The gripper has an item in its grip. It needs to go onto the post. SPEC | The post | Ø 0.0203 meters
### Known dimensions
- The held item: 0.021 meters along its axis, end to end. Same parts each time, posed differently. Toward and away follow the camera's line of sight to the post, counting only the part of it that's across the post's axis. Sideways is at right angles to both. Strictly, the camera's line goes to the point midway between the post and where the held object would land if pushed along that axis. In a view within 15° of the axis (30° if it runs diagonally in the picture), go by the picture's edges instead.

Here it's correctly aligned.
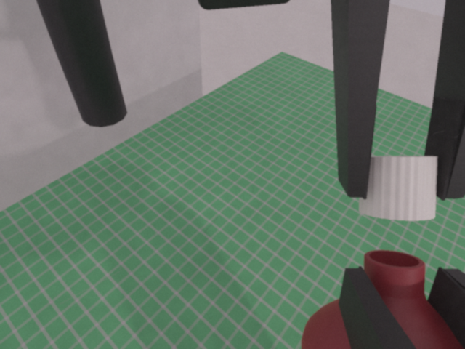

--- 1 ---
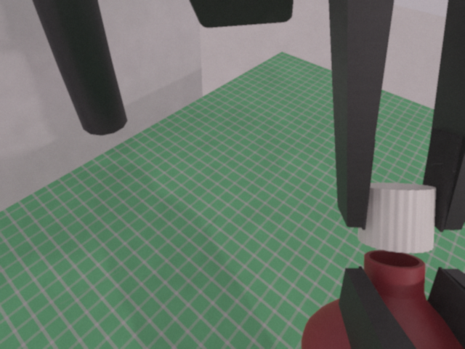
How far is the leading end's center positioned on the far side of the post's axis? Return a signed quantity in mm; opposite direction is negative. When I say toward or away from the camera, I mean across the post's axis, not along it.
0.0

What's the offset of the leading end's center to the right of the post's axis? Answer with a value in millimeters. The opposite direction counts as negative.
-0.1

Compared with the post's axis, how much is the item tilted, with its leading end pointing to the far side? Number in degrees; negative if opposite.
0.0
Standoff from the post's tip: 6.3 mm

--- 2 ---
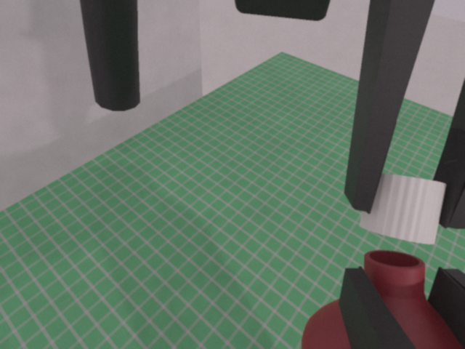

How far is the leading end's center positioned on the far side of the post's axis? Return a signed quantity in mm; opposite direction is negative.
-0.2

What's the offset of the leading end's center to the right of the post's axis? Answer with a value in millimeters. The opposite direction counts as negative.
+0.2

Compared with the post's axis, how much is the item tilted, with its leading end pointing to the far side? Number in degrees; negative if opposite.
-7.6
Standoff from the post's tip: 9.5 mm

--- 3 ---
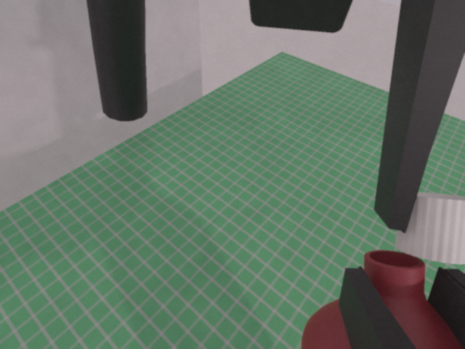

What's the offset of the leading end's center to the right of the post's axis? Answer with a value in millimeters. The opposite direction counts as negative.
+12.5

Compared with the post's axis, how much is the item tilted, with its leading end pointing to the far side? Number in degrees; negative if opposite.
-2.8
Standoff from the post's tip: 2.7 mm

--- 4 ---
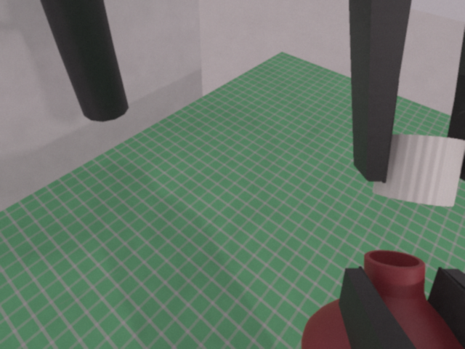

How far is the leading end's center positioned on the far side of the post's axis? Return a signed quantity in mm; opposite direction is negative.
-3.0

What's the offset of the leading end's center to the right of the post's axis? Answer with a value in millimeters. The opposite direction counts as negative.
+4.7
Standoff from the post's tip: 23.6 mm

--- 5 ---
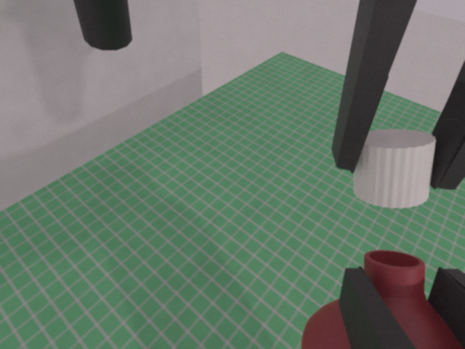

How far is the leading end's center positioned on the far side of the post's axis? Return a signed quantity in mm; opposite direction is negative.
+0.2

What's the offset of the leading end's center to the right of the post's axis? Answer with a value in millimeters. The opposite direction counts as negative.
-2.2

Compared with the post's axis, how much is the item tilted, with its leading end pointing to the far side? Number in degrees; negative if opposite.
+18.0
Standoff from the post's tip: 24.8 mm

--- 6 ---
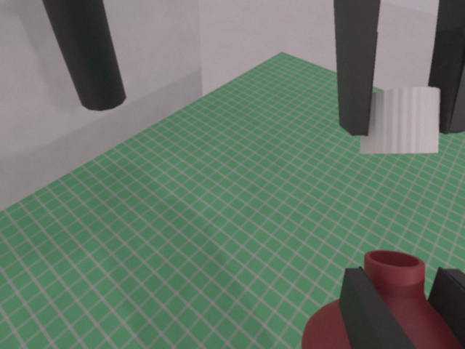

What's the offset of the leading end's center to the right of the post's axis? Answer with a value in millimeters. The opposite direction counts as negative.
+0.1
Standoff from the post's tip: 39.5 mm

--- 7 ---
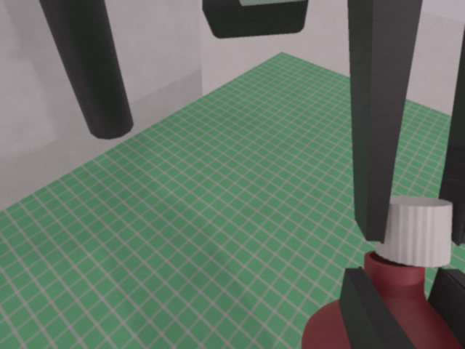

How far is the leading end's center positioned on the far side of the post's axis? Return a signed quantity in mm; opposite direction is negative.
+7.1

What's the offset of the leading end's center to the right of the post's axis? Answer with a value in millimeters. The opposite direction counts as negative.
+5.6

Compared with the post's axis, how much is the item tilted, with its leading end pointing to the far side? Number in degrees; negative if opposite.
+0.6
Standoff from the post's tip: 0.3 mm
